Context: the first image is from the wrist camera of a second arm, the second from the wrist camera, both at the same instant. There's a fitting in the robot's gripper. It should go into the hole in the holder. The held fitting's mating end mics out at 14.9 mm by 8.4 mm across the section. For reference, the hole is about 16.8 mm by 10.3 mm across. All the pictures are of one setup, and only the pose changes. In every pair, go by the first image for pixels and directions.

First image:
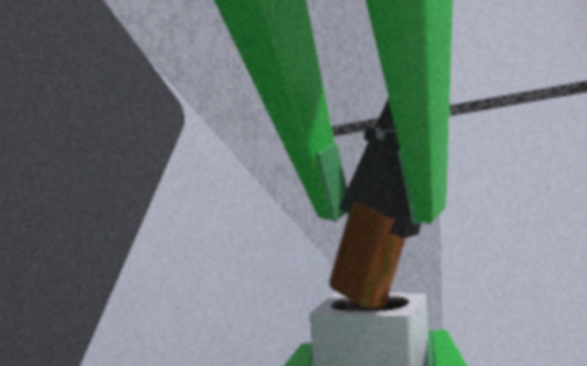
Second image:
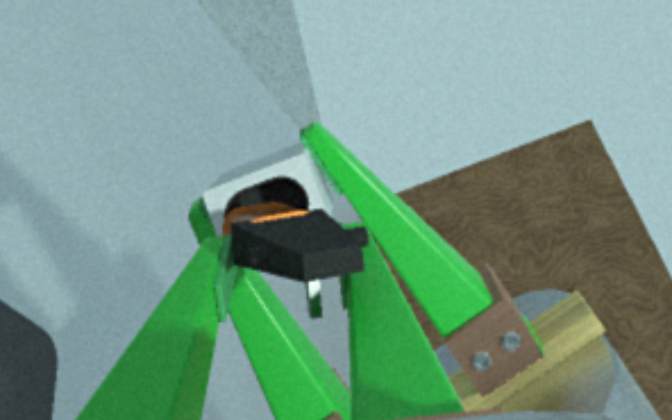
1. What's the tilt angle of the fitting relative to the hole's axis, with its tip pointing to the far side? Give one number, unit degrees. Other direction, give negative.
8

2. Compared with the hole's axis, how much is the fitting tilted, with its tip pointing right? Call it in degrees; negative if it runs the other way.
-19

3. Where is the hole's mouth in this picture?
(369, 303)

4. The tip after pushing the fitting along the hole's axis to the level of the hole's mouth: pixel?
(357, 305)

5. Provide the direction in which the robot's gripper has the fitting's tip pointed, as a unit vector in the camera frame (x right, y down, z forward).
[-0.29, 0.95, 0.12]

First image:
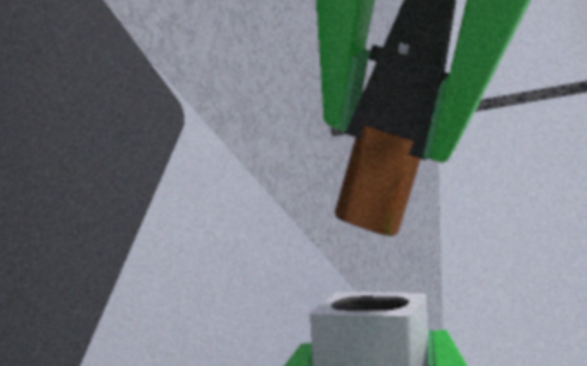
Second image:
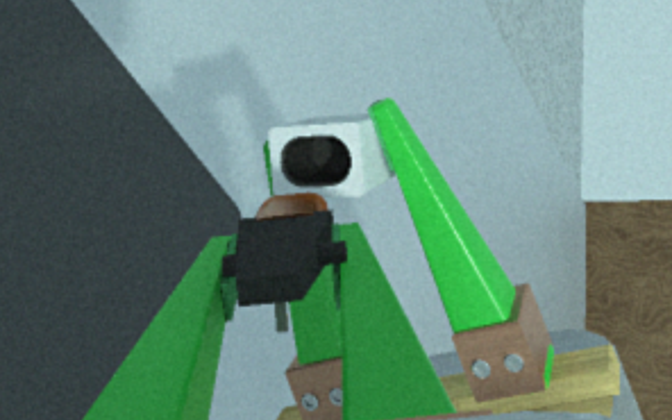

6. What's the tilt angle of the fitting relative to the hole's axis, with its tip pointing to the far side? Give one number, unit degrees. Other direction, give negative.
8

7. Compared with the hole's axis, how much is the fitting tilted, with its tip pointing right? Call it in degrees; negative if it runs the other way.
-19

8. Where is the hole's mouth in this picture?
(369, 303)

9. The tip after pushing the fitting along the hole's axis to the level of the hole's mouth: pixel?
(370, 314)

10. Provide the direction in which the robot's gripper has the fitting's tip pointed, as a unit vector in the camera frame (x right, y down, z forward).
[-0.29, 0.95, 0.13]

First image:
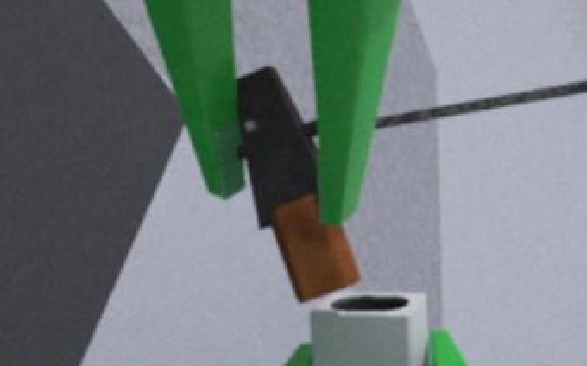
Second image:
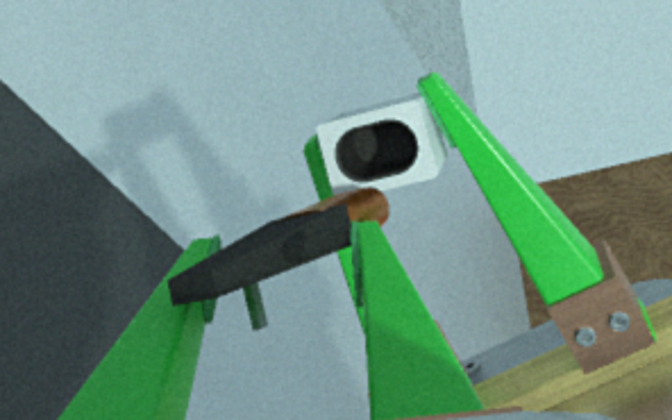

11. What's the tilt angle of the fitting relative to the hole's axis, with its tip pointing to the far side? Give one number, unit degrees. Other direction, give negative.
-10

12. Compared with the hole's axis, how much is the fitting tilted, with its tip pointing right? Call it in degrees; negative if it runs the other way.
17

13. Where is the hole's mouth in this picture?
(369, 303)

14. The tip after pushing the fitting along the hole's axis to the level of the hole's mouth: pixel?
(331, 317)

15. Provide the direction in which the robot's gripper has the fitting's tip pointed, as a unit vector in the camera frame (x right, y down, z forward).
[0.35, 0.93, -0.09]

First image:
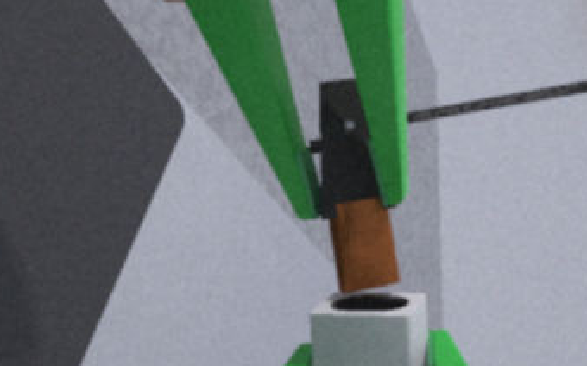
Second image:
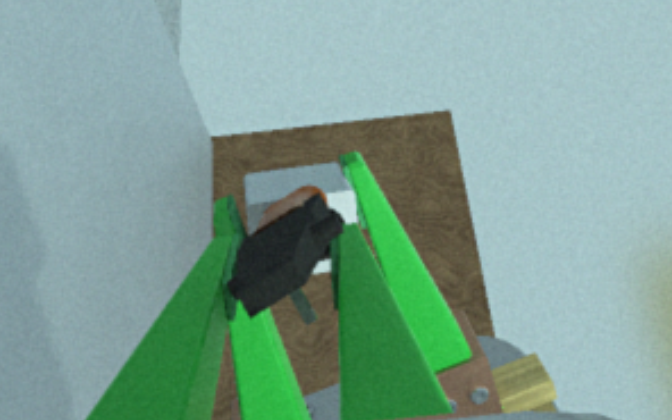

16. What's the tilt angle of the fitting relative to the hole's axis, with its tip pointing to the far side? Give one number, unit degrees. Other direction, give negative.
-9

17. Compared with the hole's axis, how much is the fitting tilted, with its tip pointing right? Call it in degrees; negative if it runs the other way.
6

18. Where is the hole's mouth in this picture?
(369, 303)

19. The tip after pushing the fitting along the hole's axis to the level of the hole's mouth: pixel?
(370, 295)

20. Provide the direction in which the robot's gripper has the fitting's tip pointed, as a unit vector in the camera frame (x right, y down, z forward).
[0.17, 0.98, -0.11]

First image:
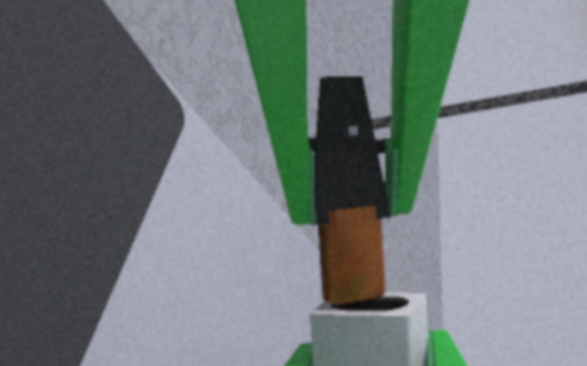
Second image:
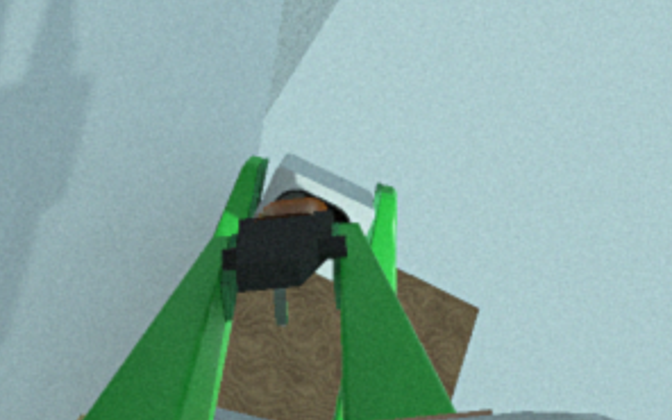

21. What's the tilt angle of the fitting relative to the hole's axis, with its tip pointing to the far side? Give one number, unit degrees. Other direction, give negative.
-2

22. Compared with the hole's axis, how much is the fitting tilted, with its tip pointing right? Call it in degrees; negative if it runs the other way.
0

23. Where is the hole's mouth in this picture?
(369, 303)

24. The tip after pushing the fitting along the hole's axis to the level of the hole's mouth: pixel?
(354, 303)

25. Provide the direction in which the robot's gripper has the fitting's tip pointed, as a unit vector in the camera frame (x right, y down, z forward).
[0.06, 1.00, 0.00]

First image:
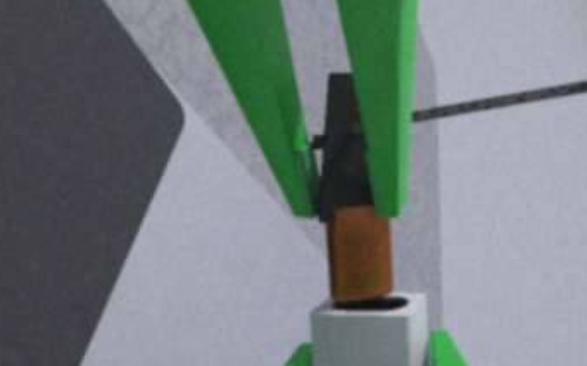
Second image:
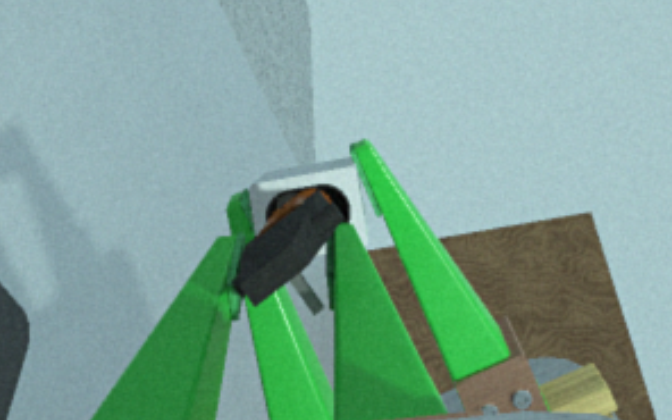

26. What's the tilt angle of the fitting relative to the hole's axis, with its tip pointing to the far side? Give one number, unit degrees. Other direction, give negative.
0

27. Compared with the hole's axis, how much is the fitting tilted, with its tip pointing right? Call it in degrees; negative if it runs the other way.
0

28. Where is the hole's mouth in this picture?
(369, 303)

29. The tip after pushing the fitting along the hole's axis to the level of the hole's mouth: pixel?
(362, 303)

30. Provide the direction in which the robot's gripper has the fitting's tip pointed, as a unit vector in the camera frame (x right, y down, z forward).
[0.05, 1.00, 0.03]
